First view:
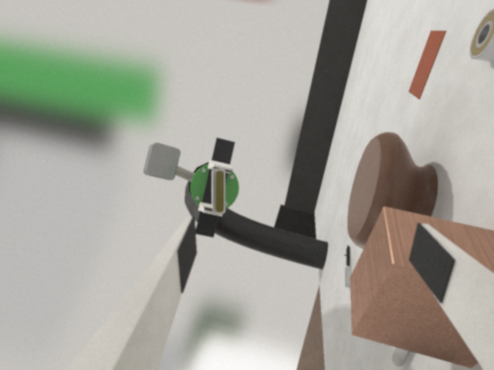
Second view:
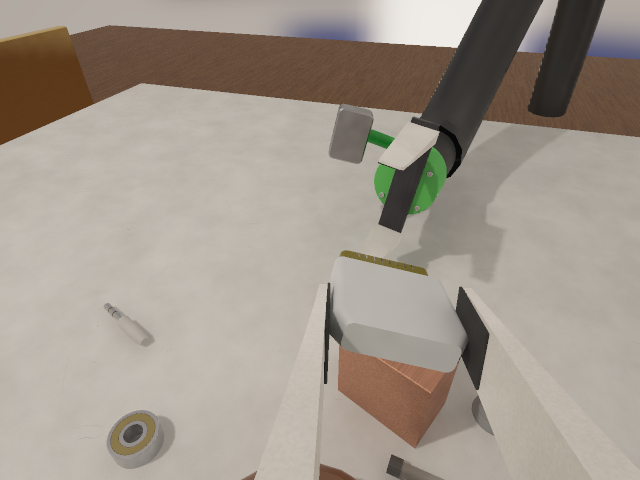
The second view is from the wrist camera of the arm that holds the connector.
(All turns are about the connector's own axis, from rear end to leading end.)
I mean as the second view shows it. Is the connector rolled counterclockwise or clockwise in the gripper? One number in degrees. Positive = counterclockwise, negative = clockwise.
-13
